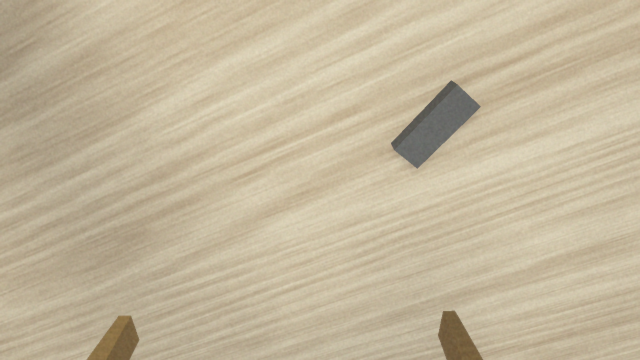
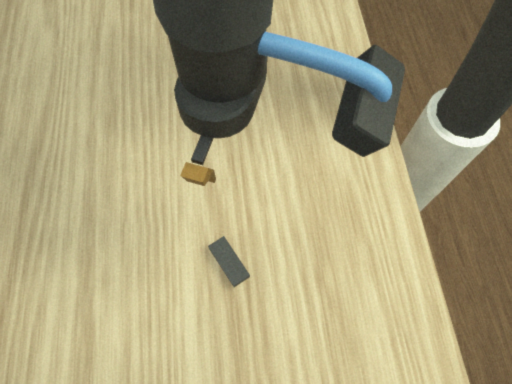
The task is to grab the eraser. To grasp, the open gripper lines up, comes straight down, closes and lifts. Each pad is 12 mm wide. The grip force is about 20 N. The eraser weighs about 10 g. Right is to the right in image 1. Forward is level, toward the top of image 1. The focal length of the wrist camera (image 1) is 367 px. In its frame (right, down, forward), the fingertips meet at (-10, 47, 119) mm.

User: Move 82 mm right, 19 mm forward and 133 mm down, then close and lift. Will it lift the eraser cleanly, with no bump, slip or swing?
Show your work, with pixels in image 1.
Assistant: Open fingertips: (353, 129) and (512, 128)
Their height above the table: 8 mm
Way in: clear.
The fingers overlap it by 4 mm from their tips.
Width at the pads: 27 mm
Once gripped, the pads press on it head-on.
Weight: about 10 g
Center of mass: (433, 125), 1 mm horizontally from the middle of where it's gripped
The pads can hold that.
Answer: Yes
